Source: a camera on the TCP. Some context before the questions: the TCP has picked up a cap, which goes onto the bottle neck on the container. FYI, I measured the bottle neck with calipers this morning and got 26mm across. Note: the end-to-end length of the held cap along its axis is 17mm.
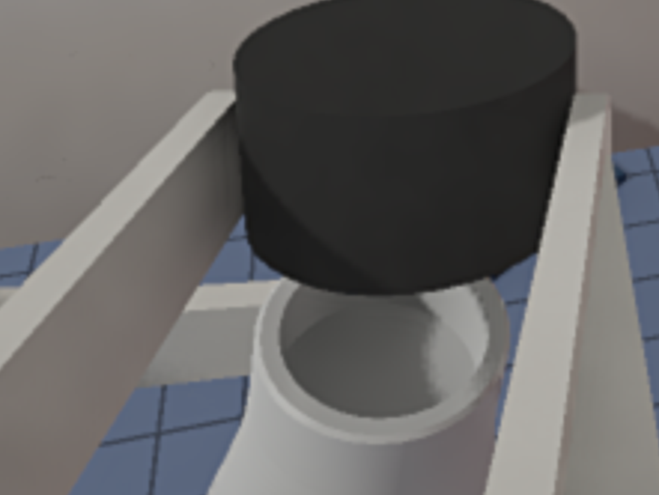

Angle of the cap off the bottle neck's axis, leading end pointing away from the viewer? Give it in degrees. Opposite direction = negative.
-16
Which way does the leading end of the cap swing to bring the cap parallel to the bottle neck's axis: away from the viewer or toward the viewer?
Away
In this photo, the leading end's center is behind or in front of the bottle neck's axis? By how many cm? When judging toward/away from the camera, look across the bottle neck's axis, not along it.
Behind, 0.15 cm
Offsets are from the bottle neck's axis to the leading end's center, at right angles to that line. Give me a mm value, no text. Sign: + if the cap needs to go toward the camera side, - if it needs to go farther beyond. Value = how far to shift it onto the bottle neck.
1.5
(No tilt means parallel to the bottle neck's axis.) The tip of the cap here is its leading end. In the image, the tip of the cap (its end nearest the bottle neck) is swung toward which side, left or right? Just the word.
right
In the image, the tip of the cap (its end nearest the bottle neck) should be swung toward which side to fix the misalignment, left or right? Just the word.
left
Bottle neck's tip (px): (386, 327)
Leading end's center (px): (416, 203)
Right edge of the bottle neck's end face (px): (506, 336)
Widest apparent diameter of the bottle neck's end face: 246 px
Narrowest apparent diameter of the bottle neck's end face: 199 px
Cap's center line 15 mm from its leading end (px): (410, 62)
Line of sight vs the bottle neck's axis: 40°
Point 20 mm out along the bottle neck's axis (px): (407, 184)
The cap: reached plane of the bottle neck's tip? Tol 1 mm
No
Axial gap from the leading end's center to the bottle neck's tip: 1.62 cm
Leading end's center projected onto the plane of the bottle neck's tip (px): (398, 315)
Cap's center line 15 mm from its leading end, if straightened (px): (434, 86)
